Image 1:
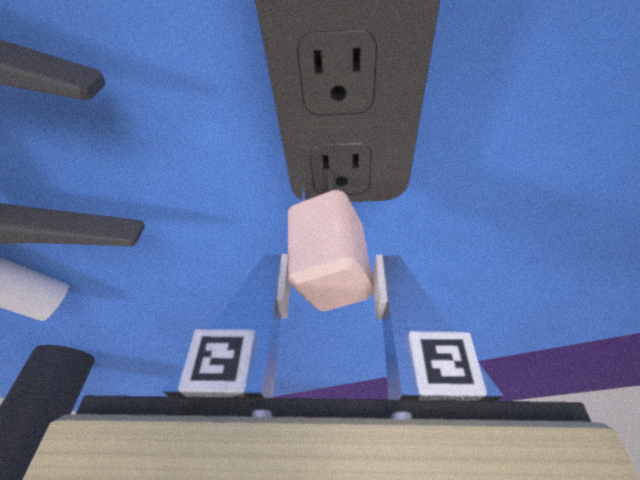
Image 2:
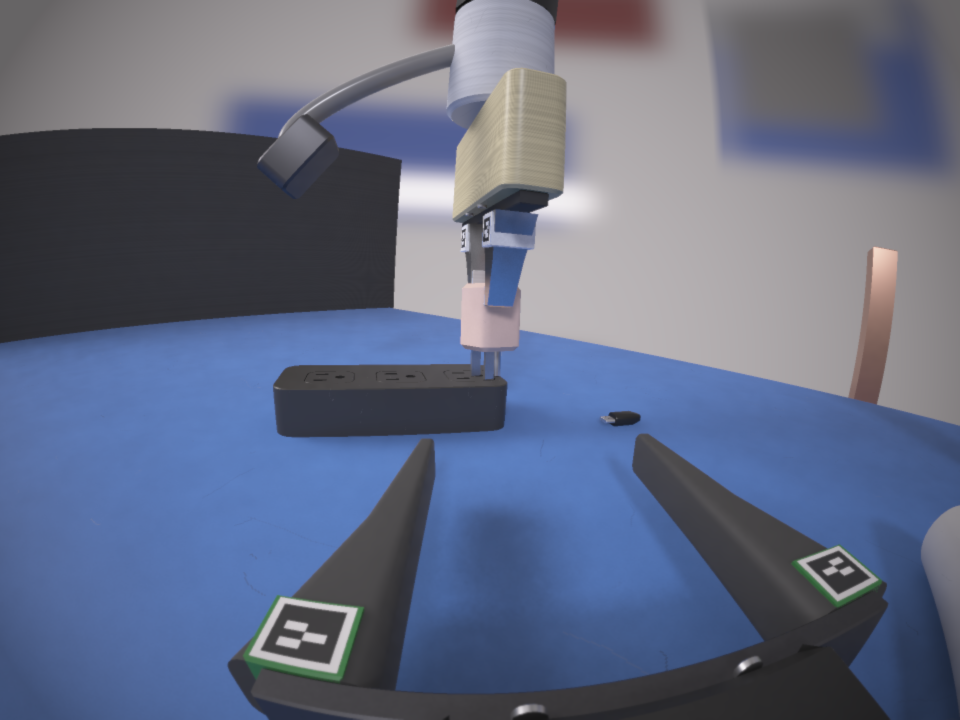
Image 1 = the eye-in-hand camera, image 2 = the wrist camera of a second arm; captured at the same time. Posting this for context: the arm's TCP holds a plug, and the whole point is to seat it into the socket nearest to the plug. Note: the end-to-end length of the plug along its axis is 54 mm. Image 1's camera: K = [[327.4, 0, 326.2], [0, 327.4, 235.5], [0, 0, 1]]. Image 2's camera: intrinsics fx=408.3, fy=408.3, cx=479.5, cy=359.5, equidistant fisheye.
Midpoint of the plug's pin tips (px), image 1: (323, 190)
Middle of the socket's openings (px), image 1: (341, 171)
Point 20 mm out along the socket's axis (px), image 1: (341, 203)
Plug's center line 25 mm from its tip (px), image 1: (327, 231)
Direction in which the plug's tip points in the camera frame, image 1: [-0.07, -0.76, 0.65]
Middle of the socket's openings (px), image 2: (468, 375)
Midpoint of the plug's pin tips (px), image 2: (488, 377)
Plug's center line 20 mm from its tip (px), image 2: (489, 342)
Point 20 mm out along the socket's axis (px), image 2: (470, 342)
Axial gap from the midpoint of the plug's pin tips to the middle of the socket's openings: 1 mm
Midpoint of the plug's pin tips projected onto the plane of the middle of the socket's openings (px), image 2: (488, 378)
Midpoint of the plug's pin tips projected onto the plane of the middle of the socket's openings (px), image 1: (323, 188)

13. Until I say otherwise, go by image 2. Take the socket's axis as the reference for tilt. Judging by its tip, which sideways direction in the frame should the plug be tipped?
Left

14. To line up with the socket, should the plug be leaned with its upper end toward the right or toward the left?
Its upper end should be leaned toward the right.

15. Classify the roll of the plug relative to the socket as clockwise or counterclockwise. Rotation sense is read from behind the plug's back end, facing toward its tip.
Counterclockwise

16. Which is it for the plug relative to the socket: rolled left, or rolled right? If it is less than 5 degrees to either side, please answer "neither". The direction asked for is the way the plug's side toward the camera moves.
Right

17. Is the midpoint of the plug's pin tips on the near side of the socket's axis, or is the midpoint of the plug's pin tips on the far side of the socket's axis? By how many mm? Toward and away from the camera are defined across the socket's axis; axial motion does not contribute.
5 mm to the near side

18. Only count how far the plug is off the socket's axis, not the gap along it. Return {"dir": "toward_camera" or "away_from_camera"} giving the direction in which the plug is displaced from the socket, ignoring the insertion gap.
{"dir": "toward_camera"}

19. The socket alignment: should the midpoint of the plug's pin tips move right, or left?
Left

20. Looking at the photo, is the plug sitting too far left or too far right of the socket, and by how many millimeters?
Too far right, 12 mm

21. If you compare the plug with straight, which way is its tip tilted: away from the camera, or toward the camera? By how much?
Toward the camera, 5 degrees

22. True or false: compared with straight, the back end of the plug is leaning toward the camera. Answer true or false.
false

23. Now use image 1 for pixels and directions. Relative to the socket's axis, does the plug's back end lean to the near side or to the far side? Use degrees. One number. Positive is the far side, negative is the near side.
0

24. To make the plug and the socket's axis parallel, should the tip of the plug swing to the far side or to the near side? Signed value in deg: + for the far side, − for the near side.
0
